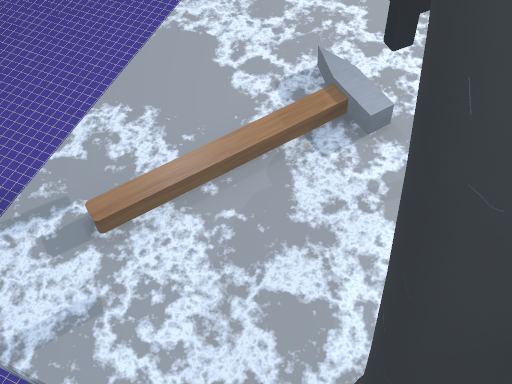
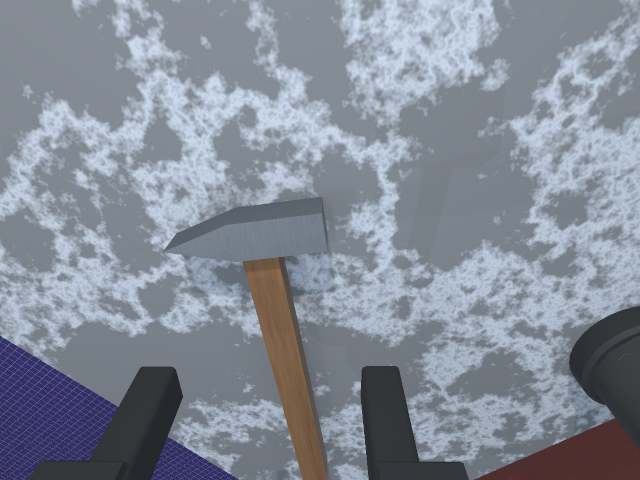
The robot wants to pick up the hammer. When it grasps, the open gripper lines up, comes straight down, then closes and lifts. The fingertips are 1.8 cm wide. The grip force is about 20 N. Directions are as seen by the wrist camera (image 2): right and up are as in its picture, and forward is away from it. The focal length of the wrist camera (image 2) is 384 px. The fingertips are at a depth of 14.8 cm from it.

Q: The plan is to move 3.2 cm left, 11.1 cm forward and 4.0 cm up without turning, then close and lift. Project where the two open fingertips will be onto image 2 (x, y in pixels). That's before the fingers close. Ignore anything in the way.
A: (191, 262) and (295, 261)

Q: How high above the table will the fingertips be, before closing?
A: 0.7 cm

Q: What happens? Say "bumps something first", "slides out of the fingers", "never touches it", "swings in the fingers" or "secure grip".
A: secure grip

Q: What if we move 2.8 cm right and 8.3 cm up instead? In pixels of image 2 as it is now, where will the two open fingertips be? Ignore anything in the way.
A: (252, 169) and (433, 168)

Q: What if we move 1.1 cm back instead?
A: (168, 395) and (364, 394)

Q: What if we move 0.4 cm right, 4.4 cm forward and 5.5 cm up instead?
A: (218, 240) and (358, 239)

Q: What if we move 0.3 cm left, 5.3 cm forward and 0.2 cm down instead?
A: (211, 349) and (345, 348)
